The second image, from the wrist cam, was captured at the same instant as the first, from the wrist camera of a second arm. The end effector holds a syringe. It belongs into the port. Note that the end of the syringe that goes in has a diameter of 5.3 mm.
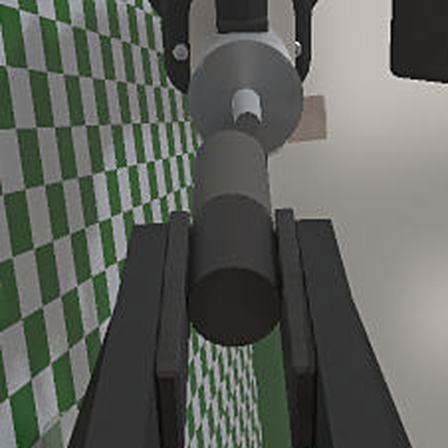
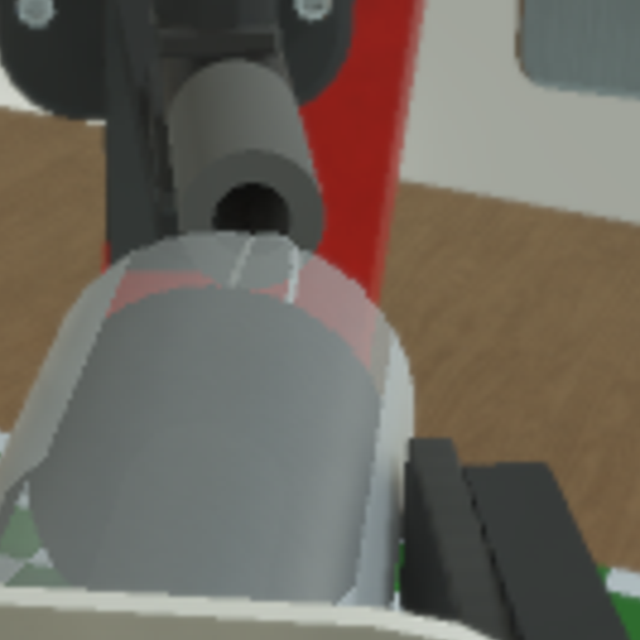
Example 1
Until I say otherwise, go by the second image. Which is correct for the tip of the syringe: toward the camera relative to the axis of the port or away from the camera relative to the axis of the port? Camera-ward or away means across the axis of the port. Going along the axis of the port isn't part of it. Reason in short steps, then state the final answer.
The second image: leading end at (269, 262), port at (251, 221)
The first image: leading end at (247, 124), port at (230, 164)
Let g be the gap along the axis, d the offset away from the second image's camera, and s the offset to the right in the second image
s ≈ 0.7 mm
In the second image it looks 2.9 mm out along the axis: 0.36 g + 0.93 d - 0.01 s = 2.9
In the first image it looks 3.1 mm across the axis (right is positive): -0.98 d + 0.19 s = 3.1
Solving: g = 15.9 mm, d = -3.0 mm
So: toward

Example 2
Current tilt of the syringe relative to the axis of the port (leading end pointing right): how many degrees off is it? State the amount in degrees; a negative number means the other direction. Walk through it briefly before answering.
Leading end at (269, 262)
30 mm back along its center line: (215, 452)
If it were straight, that would be at (308, 457)
The difference has a component of 90.6 px left
At about 17.59 px/mm, that's 90.6 / 17.59 = 5.2 mm
Its rear end leans asin(5.2 / 30) = 10° that way, so its leading end points right
So: +10

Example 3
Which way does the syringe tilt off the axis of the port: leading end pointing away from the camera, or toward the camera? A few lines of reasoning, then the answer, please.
Leading end at (269, 262)
30 mm back along its center line: (215, 452)
If it were straight, that would be at (308, 457)
The difference has a component of 19.4 px toward the camera
At about 15.78 px/mm, that's 19.4 / 15.78 = 1.2 mm
Its rear end leans asin(1.2 / 30) = 2° that way, so its leading end points away from the camera
So: away

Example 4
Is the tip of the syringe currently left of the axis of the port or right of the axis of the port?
right

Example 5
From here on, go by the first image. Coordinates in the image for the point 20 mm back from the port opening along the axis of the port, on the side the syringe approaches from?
(229, 117)

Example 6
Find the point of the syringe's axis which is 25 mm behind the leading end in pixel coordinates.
(245, 99)

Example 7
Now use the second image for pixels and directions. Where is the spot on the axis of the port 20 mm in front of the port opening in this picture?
(271, 326)

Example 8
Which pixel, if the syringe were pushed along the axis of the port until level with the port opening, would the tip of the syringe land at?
(253, 181)

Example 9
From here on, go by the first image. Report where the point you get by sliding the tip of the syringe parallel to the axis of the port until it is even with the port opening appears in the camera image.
(250, 163)

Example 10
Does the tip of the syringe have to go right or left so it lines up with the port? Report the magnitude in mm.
3.1 mm left
